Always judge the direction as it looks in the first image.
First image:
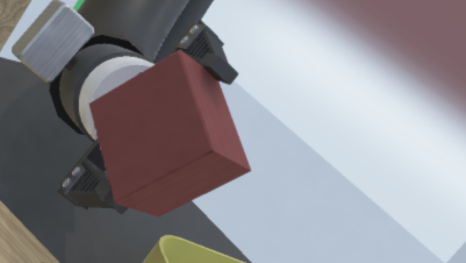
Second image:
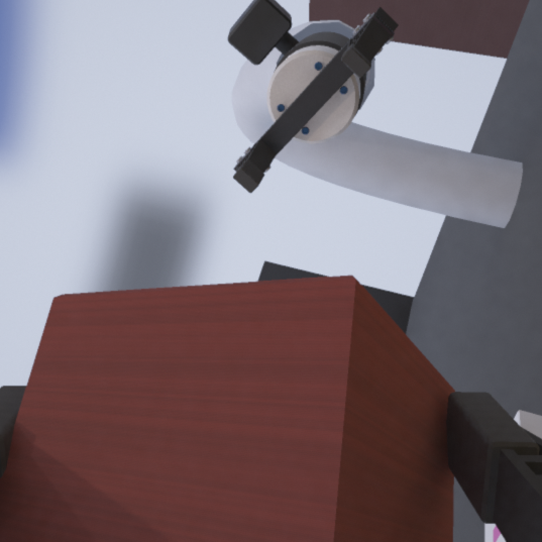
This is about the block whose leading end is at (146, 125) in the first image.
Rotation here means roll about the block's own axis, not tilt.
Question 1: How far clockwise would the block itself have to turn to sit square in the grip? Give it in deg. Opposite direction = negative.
-30.4
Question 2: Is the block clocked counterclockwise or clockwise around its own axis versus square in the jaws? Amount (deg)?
clockwise, 30.4°
